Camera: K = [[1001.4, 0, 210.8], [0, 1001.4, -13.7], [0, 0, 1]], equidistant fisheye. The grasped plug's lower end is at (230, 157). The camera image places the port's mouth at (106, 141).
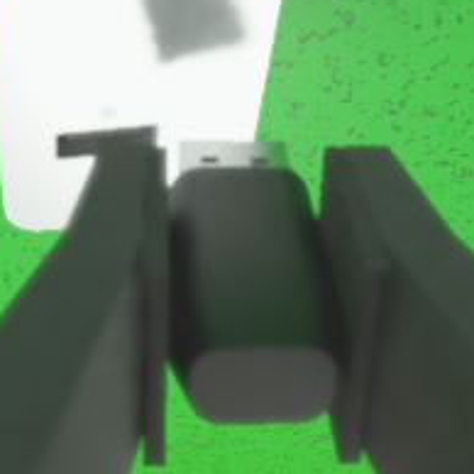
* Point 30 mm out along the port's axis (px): (153, 362)
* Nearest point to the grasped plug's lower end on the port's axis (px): (118, 199)

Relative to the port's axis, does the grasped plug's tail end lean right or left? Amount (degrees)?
Left, 5.8°

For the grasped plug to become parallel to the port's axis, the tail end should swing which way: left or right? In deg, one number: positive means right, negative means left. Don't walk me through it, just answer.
5.8
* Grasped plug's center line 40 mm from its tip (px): (260, 373)

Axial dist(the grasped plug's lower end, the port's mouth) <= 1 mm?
No
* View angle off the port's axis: 51.1°

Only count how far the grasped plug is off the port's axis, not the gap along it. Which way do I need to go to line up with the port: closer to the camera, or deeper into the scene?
Deeper into the scene.
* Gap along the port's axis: 0.88 cm
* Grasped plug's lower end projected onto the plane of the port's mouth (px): (213, 100)
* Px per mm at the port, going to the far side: 5.2

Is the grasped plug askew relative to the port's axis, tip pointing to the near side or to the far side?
Far side

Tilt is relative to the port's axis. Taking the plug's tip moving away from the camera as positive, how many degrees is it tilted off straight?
28.2°
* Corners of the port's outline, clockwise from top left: (54, 133), (159, 122), (157, 149), (55, 160)
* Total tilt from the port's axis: 28.8°
